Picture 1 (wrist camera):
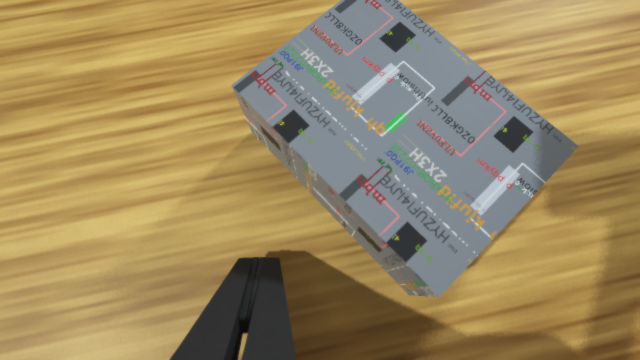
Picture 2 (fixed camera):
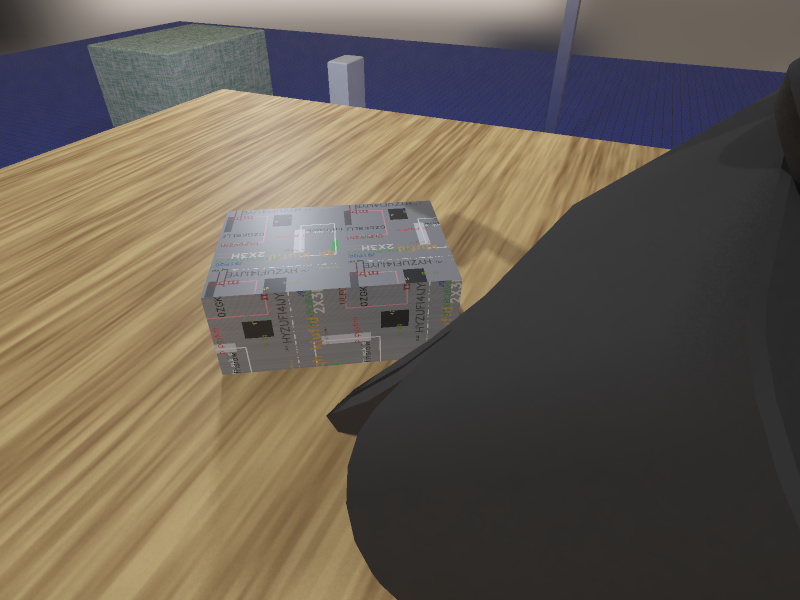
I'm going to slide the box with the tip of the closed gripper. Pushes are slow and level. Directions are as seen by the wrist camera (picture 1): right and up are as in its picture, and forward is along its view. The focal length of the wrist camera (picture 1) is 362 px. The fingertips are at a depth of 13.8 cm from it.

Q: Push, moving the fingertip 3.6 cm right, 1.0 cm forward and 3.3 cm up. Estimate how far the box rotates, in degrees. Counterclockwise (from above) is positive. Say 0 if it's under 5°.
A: 0

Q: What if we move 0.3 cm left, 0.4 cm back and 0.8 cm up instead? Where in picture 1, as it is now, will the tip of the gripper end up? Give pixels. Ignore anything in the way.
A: [250, 243]

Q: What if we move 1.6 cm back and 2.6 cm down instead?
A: [252, 351]

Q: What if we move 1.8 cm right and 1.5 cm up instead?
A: [307, 223]
